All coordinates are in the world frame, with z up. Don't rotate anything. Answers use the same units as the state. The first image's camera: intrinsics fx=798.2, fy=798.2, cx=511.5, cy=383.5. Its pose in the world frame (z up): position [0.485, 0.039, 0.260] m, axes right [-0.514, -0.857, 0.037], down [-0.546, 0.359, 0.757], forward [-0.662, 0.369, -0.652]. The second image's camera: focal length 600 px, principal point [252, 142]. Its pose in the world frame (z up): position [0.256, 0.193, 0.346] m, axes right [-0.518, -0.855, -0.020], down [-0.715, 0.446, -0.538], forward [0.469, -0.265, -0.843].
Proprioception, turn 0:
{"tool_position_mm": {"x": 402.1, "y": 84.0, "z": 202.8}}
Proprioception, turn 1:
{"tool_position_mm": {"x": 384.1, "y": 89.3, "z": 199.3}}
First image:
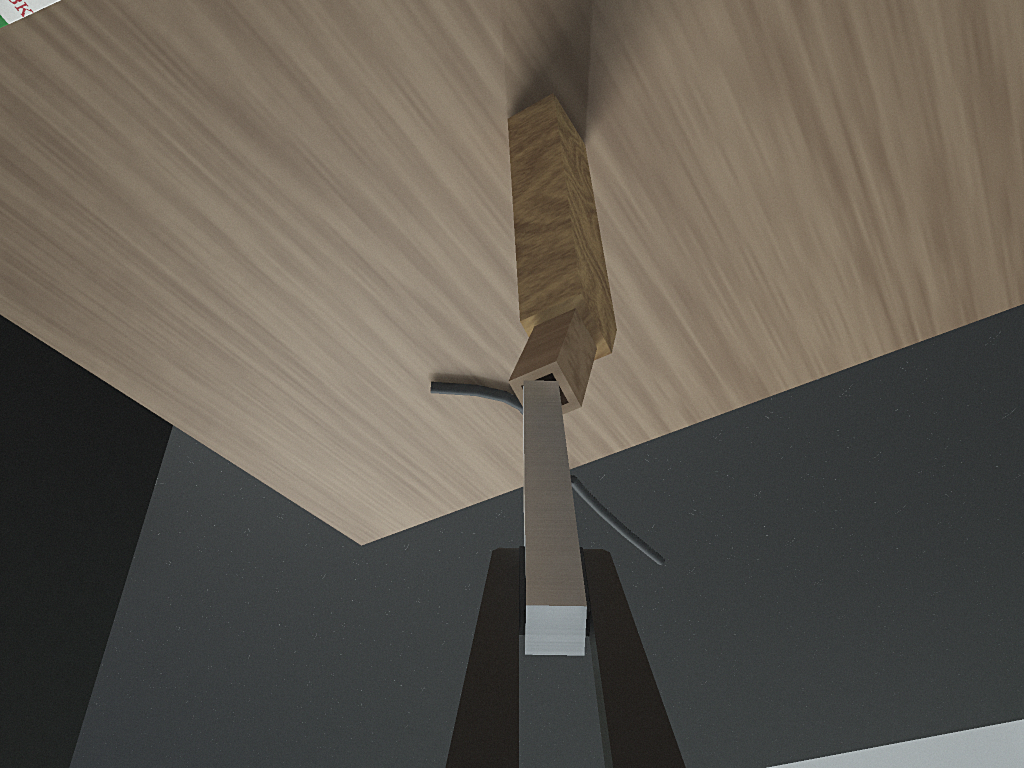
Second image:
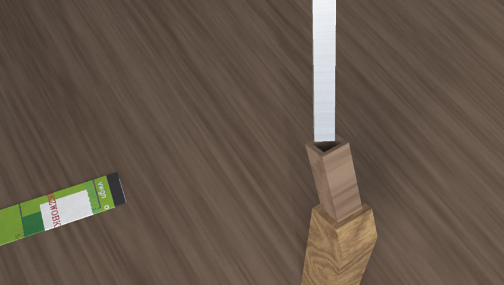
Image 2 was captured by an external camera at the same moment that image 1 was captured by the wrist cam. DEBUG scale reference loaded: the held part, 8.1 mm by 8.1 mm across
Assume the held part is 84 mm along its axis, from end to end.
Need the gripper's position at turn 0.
{"x": 402.1, "y": 84.0, "z": 202.8}

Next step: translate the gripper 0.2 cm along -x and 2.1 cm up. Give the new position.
{"x": 382.1, "y": 89.3, "z": 220.3}

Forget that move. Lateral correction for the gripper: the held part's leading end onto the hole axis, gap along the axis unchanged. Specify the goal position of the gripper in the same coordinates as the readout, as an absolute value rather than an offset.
{"x": 383.2, "y": 89.2, "z": 199.7}
